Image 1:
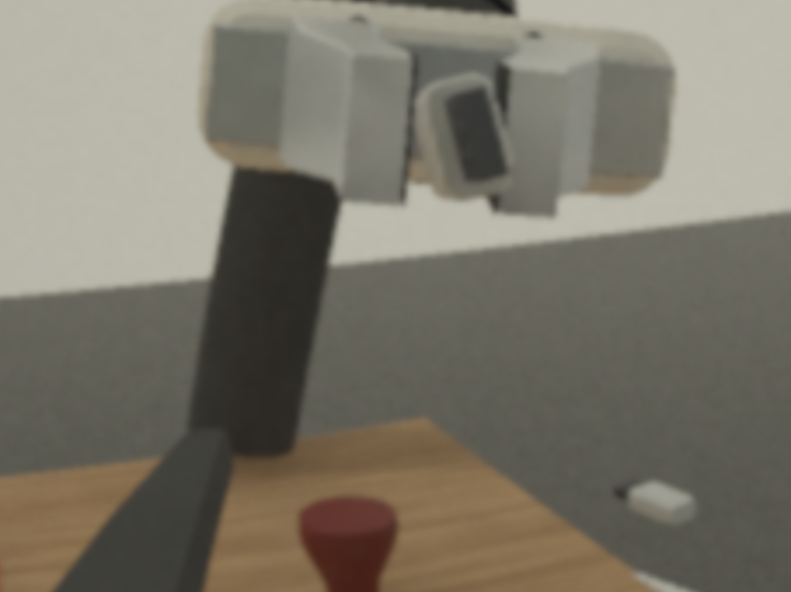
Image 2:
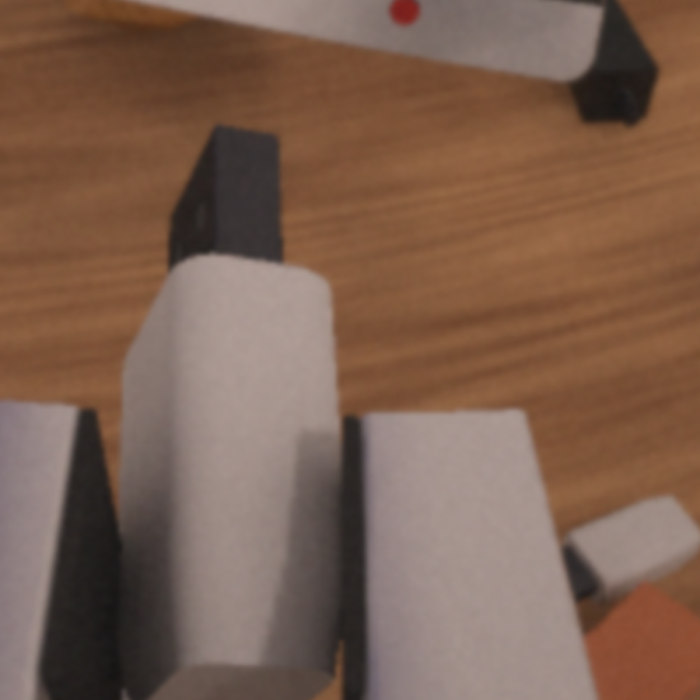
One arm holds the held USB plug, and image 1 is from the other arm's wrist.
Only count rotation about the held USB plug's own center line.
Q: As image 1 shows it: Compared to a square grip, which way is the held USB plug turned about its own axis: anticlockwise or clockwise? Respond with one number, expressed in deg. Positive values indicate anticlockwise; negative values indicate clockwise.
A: 19.3

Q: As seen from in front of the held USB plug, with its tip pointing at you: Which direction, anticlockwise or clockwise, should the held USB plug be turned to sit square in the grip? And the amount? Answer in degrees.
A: 19.3° clockwise

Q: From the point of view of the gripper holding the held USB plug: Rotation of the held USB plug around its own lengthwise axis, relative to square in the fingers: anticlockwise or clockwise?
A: Clockwise

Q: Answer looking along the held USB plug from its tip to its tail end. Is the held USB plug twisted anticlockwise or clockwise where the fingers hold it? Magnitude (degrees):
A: 19.3° anticlockwise
